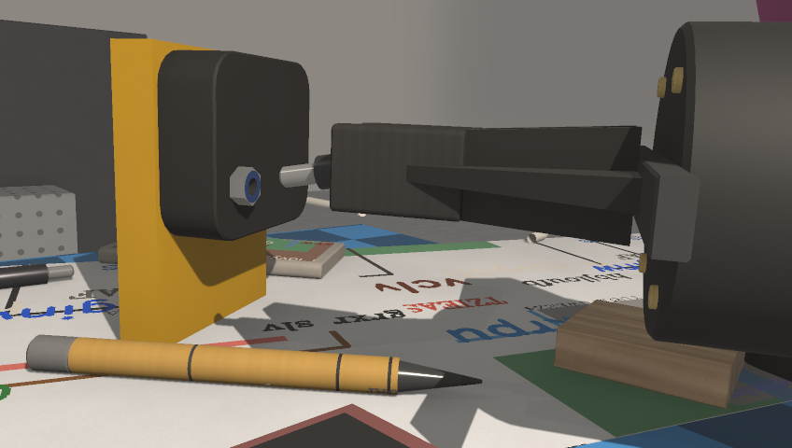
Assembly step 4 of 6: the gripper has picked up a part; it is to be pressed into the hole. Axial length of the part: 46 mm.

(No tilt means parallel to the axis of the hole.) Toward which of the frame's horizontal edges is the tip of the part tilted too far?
Toward the bottom edge

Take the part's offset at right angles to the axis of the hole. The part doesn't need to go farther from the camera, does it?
Yes, it does.

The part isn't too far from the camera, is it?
No, it isn't.

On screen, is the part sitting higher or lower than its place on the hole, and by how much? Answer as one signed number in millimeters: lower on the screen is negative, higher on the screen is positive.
+3.4 mm

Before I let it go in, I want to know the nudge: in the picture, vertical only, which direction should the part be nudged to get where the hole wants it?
Down
